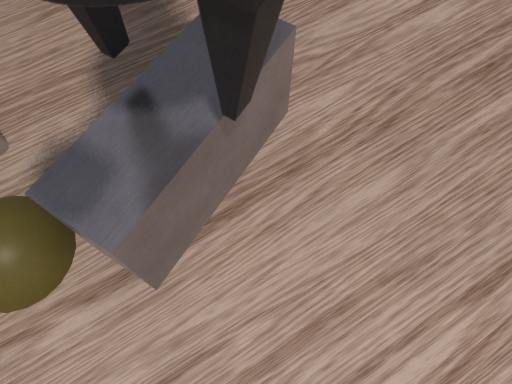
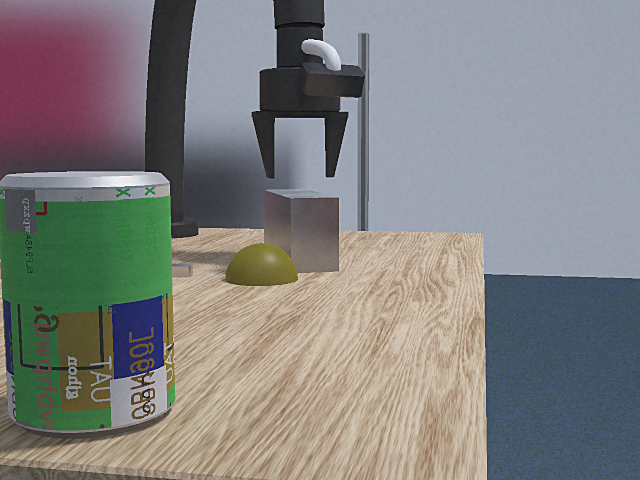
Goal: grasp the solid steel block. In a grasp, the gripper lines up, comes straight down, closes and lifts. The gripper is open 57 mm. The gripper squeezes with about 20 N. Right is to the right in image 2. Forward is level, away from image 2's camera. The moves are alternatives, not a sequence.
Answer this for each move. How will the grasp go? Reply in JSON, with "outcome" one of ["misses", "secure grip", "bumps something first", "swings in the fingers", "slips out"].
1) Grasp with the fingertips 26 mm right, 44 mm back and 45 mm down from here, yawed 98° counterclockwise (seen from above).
{"outcome": "bumps something first"}
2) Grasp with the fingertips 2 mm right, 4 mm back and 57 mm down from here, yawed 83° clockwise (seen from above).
{"outcome": "bumps something first"}
